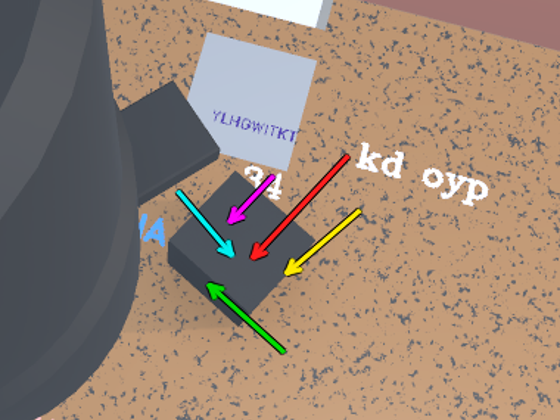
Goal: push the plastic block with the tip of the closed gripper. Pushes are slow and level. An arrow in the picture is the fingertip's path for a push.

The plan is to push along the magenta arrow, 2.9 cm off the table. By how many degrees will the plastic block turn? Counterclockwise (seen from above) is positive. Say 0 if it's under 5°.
18
